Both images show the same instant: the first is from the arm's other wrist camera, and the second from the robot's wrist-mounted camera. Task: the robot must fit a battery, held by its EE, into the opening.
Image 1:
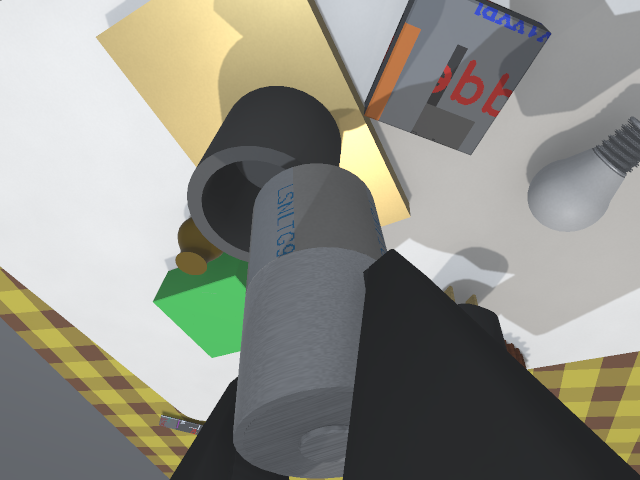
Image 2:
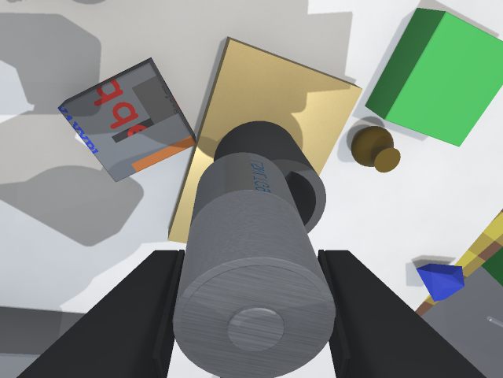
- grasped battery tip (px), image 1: [314, 215]
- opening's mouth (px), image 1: [259, 211]
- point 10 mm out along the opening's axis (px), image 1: [252, 234]
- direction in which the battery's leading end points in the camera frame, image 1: [-0.06, -0.65, 0.75]
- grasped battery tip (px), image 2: [242, 195]
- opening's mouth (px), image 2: [274, 207]
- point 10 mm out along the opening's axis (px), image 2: [280, 223]
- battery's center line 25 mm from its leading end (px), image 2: [246, 232]
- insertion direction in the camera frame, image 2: [-0.17, -0.51, 0.84]
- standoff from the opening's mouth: 4.4 mm
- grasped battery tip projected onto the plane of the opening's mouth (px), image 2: [240, 189]
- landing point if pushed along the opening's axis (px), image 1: [316, 205]

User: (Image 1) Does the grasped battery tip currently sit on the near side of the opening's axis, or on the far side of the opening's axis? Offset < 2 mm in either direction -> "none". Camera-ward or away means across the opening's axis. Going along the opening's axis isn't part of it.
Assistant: near side

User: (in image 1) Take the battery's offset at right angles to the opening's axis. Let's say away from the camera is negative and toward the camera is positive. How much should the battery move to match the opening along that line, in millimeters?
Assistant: -7.2 mm

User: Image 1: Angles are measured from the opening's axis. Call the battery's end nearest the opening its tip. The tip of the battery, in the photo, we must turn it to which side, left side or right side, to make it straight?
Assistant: right

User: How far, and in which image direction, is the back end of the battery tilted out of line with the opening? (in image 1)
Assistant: 9° to the right
